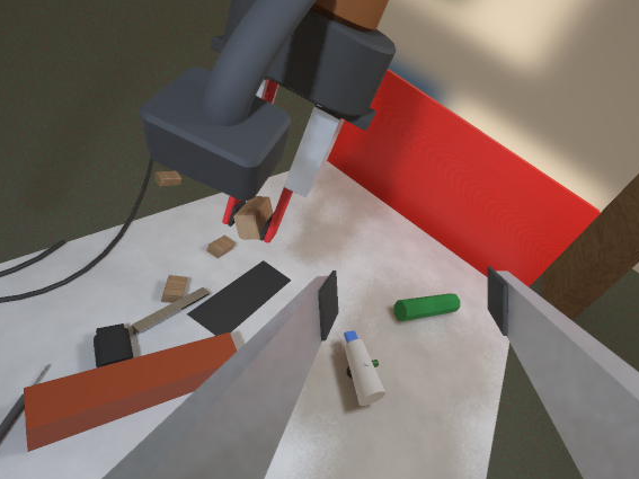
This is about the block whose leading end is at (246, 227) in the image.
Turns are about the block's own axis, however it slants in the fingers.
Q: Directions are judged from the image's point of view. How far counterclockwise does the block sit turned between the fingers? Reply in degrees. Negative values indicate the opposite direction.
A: 28
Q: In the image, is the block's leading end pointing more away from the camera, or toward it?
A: Toward
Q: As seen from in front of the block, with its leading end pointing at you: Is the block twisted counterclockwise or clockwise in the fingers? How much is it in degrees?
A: 28° counterclockwise
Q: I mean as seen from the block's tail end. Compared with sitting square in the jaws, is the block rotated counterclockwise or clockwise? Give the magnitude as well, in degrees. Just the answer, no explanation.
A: 28° clockwise
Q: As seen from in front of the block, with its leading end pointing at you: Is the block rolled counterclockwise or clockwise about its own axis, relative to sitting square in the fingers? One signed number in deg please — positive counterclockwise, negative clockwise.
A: 28
